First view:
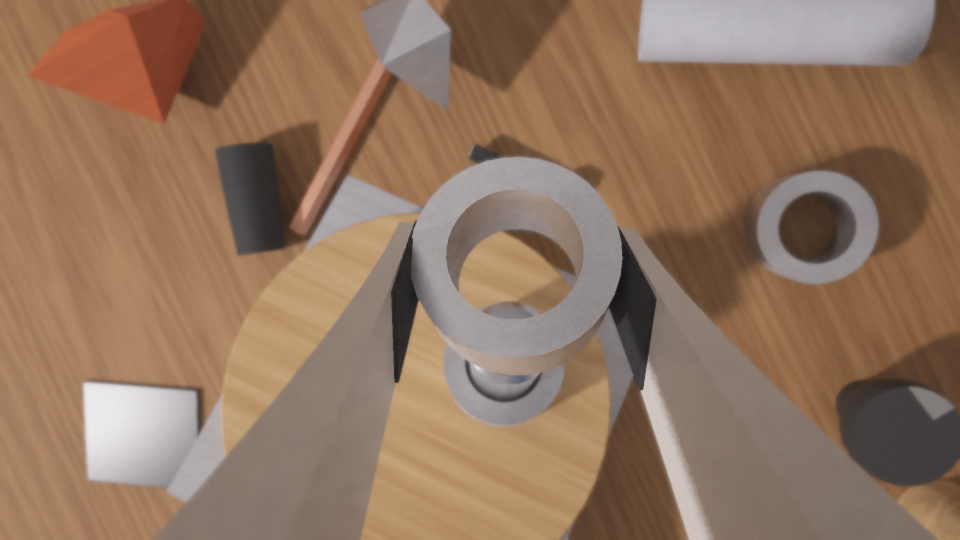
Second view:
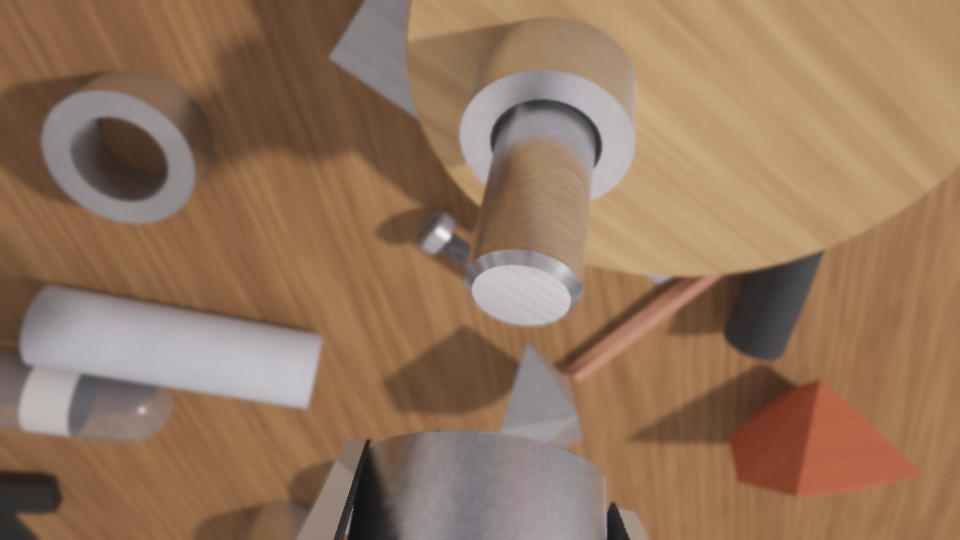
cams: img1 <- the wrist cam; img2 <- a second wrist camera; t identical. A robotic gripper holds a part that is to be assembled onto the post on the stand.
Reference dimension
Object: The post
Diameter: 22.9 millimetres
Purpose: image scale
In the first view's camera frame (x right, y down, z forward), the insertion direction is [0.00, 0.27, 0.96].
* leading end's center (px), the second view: (483, 475)
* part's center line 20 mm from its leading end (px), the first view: (514, 254)
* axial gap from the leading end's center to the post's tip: 32.8 mm

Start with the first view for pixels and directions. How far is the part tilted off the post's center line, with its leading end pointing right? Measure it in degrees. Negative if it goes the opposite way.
+4.7
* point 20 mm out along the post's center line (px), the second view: (505, 389)
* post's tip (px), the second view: (520, 296)
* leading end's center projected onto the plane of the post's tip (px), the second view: (510, 316)
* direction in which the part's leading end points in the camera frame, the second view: [0.10, -0.81, 0.58]
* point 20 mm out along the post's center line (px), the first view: (513, 326)
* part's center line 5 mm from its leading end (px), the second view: (480, 506)

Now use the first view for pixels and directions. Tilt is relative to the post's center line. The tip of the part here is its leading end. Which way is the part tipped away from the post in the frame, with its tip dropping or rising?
dropping

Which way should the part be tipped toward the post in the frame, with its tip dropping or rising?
rising
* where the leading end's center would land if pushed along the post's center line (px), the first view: (510, 314)
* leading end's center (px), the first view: (517, 284)
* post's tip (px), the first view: (509, 340)

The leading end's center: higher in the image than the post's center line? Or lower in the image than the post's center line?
higher

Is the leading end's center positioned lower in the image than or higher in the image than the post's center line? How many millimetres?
higher, 7.2 mm
